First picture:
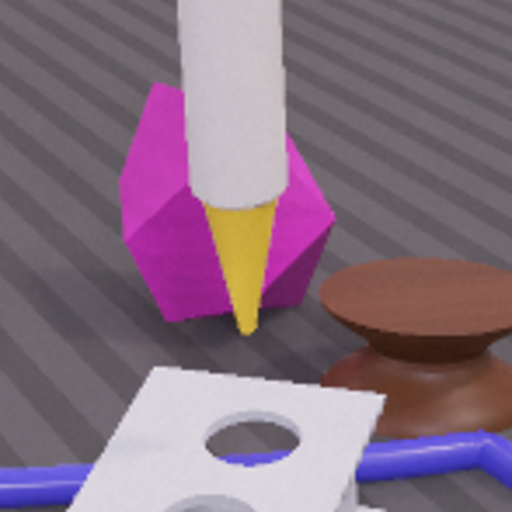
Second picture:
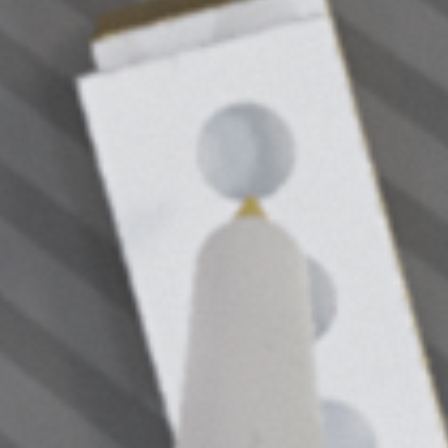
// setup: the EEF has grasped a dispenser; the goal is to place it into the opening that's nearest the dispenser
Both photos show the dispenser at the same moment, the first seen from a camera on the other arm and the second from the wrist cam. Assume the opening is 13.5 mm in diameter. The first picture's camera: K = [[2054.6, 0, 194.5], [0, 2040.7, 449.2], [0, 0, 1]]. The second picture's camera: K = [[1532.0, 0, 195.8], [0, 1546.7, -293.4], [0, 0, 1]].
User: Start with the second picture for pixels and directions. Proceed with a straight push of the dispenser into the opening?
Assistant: Yes. It's lined up and straight, so guide it straight in.
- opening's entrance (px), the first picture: x=252, y=437
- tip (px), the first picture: x=247, y=329
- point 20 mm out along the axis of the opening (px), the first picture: x=246, y=313
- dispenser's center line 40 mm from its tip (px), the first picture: x=231, y=49
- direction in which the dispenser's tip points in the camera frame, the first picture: [0.06, 0.82, 0.58]
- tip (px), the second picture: x=250, y=204
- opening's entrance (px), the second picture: x=245, y=152
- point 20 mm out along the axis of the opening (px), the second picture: x=245, y=202
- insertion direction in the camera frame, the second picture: [0.03, -0.01, 1.00]
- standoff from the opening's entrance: 18 mm
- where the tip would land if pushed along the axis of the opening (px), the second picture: x=250, y=158
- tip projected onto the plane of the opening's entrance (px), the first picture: x=253, y=441
